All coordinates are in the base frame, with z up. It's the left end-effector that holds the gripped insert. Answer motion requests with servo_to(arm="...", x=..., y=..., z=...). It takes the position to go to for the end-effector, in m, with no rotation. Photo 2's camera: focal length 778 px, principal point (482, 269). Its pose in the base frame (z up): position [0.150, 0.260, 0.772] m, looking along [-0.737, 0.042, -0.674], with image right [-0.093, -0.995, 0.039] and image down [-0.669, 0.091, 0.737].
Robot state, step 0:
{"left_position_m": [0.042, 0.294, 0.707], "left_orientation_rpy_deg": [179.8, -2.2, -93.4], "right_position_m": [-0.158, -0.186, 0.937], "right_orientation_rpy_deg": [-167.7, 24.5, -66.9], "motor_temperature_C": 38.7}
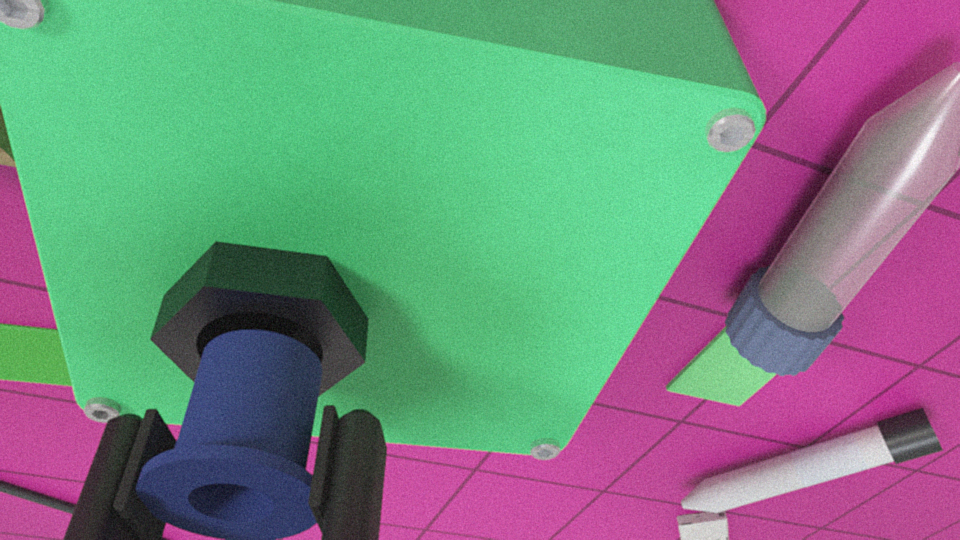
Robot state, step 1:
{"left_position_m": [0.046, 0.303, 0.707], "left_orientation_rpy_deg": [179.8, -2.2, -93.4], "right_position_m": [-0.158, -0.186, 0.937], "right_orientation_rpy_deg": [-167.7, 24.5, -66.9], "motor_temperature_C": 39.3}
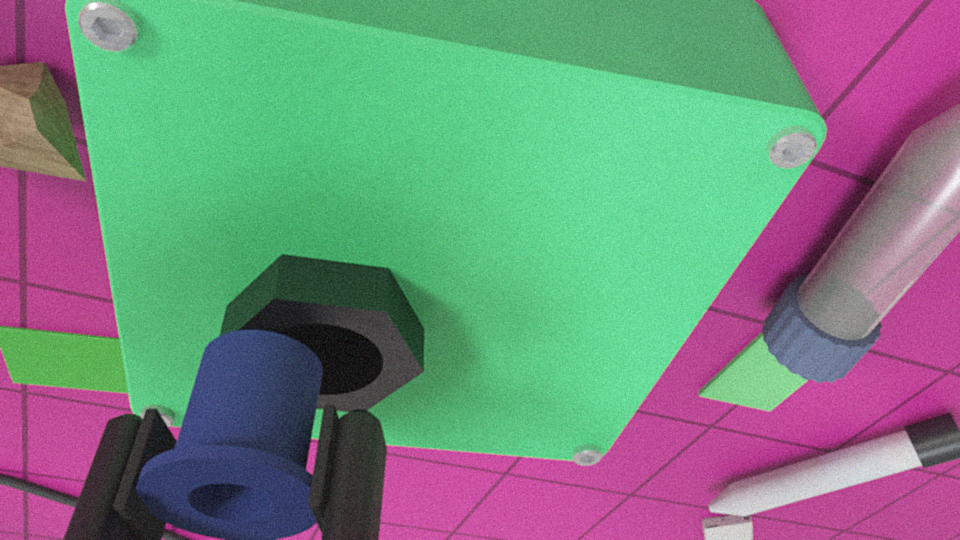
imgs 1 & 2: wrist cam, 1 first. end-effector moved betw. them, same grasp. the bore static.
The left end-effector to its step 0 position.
servo_to(arm="left", x=0.042, y=0.294, z=0.707)
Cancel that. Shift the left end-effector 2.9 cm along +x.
servo_to(arm="left", x=0.075, y=0.303, z=0.707)
